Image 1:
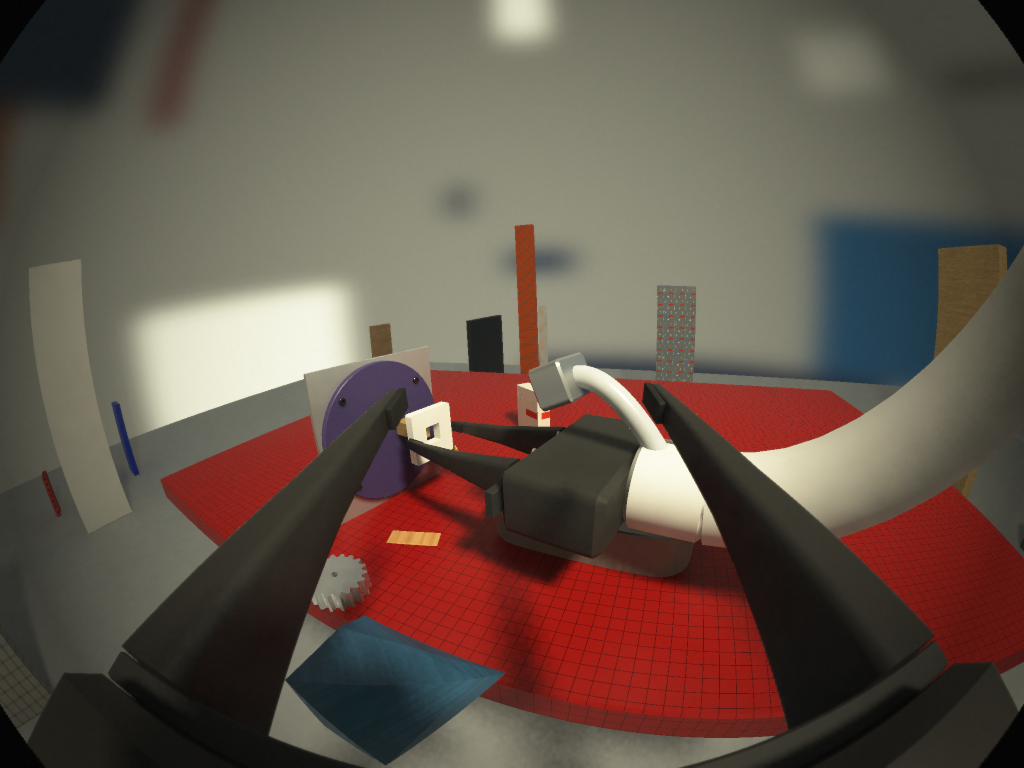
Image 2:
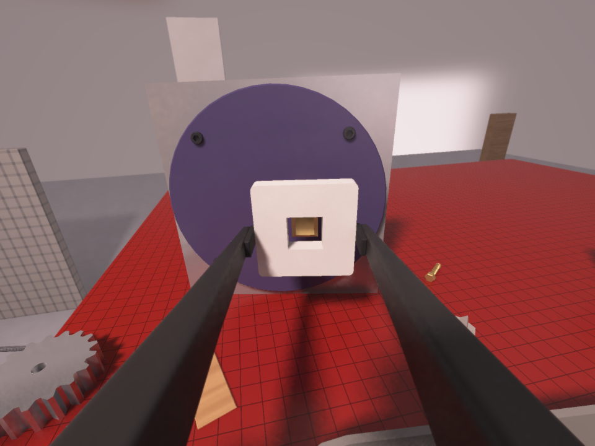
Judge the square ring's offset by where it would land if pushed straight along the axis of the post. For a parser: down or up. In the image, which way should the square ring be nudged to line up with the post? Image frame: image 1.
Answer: down
